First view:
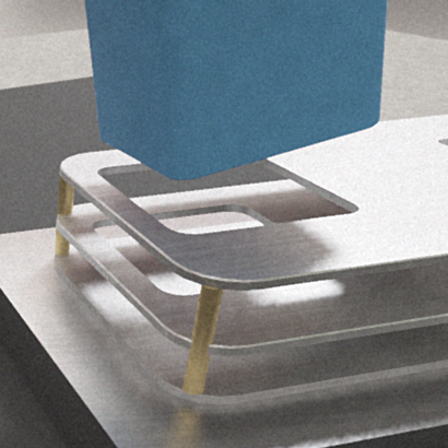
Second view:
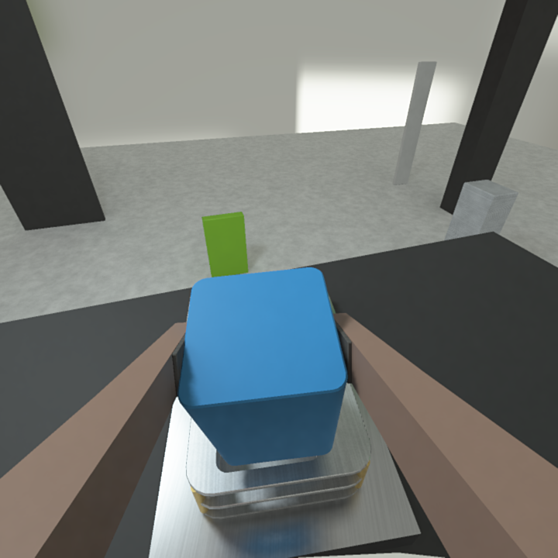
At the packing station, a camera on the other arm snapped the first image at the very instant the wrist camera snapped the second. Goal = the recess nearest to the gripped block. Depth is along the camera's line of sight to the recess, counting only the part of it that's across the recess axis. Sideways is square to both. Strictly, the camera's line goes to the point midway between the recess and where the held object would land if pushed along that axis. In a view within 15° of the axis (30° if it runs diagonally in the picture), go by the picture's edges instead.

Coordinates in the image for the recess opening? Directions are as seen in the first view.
(219, 188)
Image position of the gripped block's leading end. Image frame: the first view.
(227, 131)
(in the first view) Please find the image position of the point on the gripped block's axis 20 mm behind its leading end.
(224, 53)
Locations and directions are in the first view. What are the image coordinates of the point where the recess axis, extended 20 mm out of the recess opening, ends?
(232, 116)
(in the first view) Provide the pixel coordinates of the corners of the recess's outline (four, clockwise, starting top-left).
(90, 168), (251, 150), (370, 211), (178, 236)
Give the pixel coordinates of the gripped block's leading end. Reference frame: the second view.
(275, 404)
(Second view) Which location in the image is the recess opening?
(265, 415)
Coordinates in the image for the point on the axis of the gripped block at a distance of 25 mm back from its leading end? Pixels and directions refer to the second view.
(271, 384)
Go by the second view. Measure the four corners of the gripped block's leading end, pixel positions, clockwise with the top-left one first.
(227, 364), (316, 354), (333, 452), (224, 466)
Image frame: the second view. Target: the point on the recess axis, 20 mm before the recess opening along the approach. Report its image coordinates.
(264, 395)
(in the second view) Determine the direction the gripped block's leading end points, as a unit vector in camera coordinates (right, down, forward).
[0.05, 0.67, 0.74]
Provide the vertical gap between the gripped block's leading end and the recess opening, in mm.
17.9
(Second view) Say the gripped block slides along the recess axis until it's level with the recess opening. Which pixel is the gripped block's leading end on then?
(275, 421)
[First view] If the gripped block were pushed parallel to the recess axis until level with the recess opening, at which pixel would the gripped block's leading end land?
(215, 196)
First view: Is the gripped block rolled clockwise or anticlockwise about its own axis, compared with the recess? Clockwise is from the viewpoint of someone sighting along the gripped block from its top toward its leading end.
clockwise
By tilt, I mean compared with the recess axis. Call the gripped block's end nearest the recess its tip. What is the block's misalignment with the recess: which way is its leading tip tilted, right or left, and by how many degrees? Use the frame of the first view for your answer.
Right, 11.4 degrees
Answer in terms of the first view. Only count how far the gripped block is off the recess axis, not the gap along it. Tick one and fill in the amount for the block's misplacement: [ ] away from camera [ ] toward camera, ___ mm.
Toward camera, 7.1 mm
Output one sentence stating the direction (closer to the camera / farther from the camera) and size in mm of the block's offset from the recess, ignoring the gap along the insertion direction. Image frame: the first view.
The block is 7.1 mm closer to the camera.
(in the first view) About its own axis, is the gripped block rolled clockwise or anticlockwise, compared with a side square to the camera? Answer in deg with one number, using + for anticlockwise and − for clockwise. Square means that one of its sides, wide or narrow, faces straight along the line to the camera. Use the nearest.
27.8
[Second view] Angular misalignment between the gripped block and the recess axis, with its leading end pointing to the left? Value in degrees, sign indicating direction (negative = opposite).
-4.1
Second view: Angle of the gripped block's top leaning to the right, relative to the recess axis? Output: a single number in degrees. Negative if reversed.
-4.1
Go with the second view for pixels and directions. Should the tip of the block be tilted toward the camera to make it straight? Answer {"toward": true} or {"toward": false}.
{"toward": true}
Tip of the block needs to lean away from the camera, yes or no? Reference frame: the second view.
No
